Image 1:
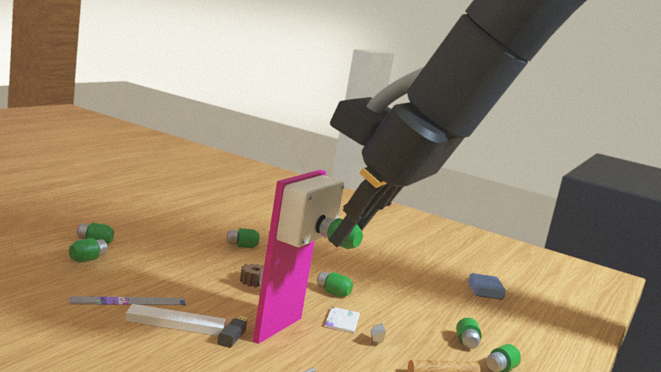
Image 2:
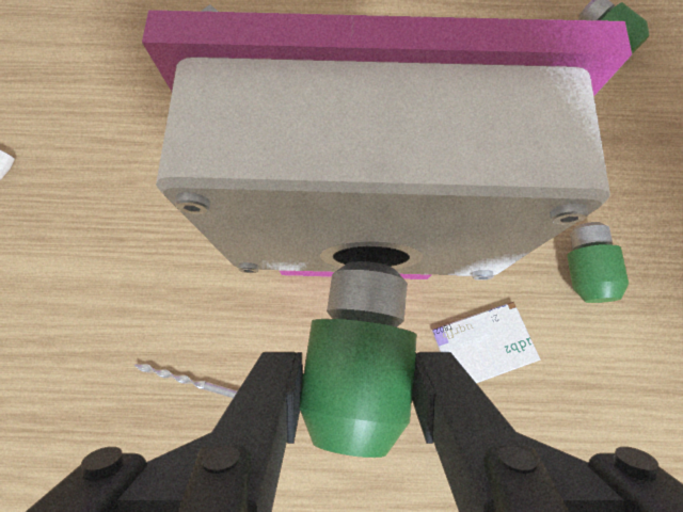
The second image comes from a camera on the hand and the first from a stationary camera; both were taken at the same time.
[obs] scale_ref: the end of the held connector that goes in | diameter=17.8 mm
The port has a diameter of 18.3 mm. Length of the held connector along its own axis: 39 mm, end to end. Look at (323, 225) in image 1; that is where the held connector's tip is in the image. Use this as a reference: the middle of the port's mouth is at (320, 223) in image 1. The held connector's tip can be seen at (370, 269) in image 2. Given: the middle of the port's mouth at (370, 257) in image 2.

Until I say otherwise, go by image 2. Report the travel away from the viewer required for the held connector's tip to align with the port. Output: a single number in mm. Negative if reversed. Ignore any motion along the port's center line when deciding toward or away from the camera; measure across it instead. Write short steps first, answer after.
Image 2: tip at (370, 269), port at (370, 257)
Image 1: tip at (323, 225), port at (320, 223)
Let g be the gap along the axis, d the offset away from image 2's camera, and s the offset to the right in image 2
s ≈ -0.1 mm
In image 2 it looks 2.7 mm out along the axis: 0.96 g + 0.28 d = 2.7
In image 1 it looks 0.9 mm across the axis (down is positive): 0.92 d - 0.4 s = 0.9
Solving: g = 2.5 mm, d = 0.9 mm
Final answer: -0.9
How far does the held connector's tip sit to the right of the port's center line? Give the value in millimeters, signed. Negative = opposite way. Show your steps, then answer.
Tip at (370, 269), port at (370, 257)
Gap along the axis ≈ 2.6 mm
Pushed straight in, it lands at (370, 258)
Its miss has a component of 0.2 px to the left
Scale that way ≈ 4.22 px/mm
Offset = 0.2 / 4.22 = 0.0 mm
Final answer: 0.0
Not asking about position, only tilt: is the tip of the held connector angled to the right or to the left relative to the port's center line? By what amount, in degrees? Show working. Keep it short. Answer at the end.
Tip at (370, 269)
30 mm back along its center line: (354, 402)
If it were straight, that would be at (369, 403)
The difference has a component of 14.2 px to the left
At about 4.64 px/mm, that's 14.2 / 4.64 = 3.1 mm
Its tail end leans asin(3.1 / 30) = 6° that way, so its tip points to the right
Final answer: 6° right
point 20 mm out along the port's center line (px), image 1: (339, 230)
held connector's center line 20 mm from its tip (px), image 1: (340, 232)
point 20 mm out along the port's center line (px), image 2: (370, 344)
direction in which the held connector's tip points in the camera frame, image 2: [0.13, -0.95, 0.28]
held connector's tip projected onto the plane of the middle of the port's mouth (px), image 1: (320, 224)
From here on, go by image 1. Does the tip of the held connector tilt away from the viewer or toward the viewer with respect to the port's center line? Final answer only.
away
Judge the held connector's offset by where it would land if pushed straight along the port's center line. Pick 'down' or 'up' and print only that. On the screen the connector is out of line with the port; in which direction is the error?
down
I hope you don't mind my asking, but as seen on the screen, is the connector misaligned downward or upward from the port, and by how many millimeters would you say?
Downward, 0.9 mm
